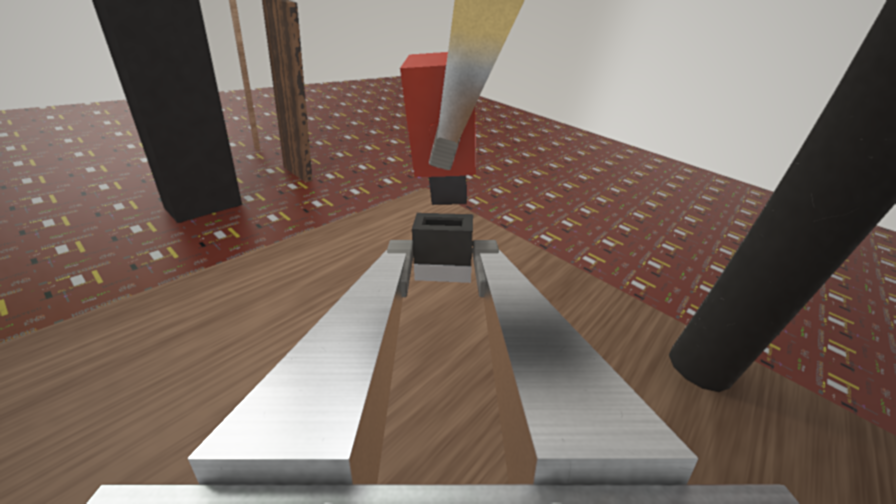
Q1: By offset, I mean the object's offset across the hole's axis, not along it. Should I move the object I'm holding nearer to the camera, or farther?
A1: I should move it farther.

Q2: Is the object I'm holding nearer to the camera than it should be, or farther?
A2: It's nearer than it should be.

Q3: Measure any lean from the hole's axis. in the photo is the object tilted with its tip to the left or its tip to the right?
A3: right

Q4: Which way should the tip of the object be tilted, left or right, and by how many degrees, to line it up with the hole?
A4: Left, 4 degrees

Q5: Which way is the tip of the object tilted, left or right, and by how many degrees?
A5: Right, 4 degrees

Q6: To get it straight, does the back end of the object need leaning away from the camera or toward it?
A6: Away from the camera

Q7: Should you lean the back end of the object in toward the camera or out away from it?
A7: away

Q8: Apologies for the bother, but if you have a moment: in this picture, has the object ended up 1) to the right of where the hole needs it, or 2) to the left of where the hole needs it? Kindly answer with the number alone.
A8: 1

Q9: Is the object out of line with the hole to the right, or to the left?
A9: right
